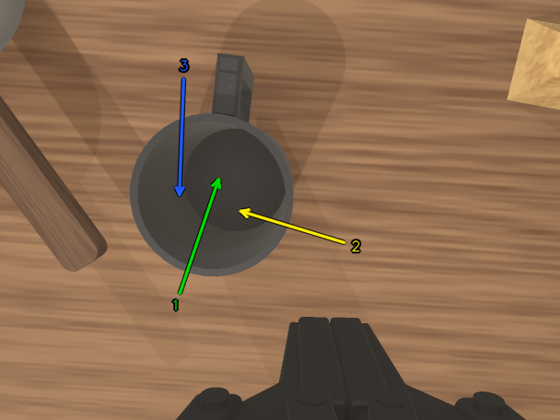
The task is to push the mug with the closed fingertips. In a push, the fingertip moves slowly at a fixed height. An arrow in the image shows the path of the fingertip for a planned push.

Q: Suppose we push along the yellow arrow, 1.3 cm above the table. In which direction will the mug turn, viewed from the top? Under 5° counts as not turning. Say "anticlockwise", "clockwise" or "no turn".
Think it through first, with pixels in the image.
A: The push goes from [344, 242] to [240, 211].
In the image, it goes mostly left.
The center of mass is at [228, 175]. Projected to the push's height, it's at [234, 171].
The push's line passes below the center of mass.
Pushing left, below the center of mass, turns it clockwise.
Answer: clockwise
